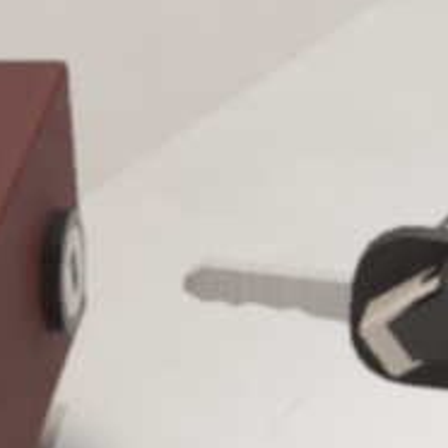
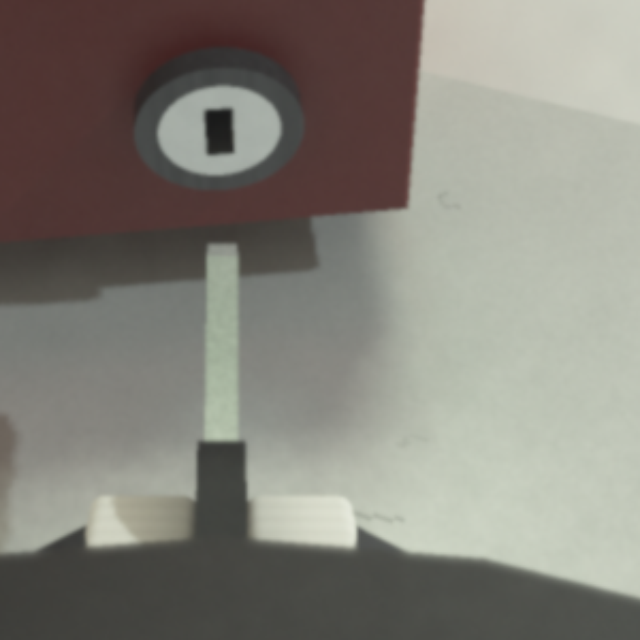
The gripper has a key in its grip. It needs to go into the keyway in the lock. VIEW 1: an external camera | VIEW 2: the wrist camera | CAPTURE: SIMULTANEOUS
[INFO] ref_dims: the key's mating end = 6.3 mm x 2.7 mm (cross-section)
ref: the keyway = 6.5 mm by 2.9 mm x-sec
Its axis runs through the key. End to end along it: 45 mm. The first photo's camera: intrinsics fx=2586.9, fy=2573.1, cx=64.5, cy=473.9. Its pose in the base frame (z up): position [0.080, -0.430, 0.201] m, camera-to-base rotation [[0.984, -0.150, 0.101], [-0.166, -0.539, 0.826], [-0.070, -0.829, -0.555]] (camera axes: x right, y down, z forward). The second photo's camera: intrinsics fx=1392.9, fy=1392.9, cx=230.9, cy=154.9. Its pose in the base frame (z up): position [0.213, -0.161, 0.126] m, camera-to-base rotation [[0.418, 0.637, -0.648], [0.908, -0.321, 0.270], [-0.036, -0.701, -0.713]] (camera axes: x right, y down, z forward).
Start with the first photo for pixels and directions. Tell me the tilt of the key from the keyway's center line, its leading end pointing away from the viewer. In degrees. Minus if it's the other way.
2
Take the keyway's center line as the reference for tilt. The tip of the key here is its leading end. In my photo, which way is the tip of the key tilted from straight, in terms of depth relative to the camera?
Away from the camera
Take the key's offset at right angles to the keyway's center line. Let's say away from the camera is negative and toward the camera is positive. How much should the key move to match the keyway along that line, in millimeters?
-0.6 mm
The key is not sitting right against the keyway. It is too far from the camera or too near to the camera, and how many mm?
Too near to the camera, by 0.6 mm.
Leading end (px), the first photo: [184, 279]
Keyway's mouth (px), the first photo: [73, 271]
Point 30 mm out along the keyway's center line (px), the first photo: [293, 278]
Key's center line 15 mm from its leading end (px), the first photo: [294, 292]
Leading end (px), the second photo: [222, 250]
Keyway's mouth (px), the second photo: [219, 131]
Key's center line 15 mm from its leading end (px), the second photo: [221, 390]
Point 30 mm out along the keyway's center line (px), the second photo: [244, 378]
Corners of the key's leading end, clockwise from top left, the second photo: [207, 244], [237, 244], [236, 256], [207, 256]
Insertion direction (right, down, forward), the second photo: [-0.08, -0.71, 0.70]
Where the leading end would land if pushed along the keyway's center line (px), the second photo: [211, 134]
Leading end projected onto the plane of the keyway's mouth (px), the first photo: [72, 275]
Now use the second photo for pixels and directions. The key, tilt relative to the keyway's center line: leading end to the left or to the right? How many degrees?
Right, 5°
